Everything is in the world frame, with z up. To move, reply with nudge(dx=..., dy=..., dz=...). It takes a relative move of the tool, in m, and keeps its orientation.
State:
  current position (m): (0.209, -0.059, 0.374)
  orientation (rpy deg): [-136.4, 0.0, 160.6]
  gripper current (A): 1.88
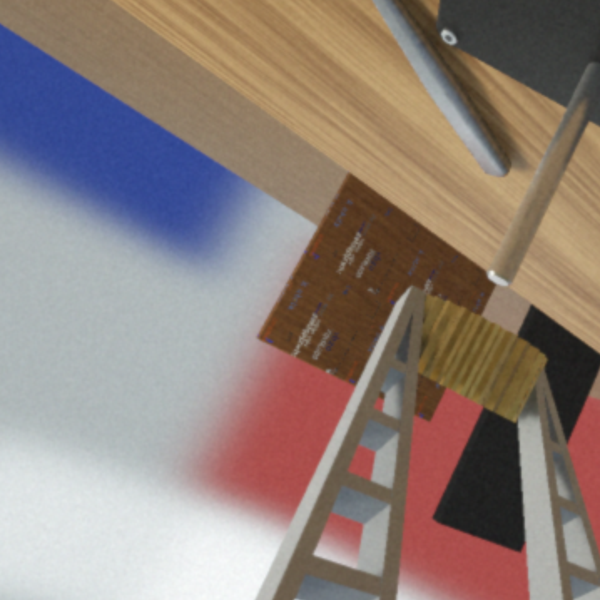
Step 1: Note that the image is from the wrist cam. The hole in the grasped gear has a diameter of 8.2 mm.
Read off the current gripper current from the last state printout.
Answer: 1.88 A
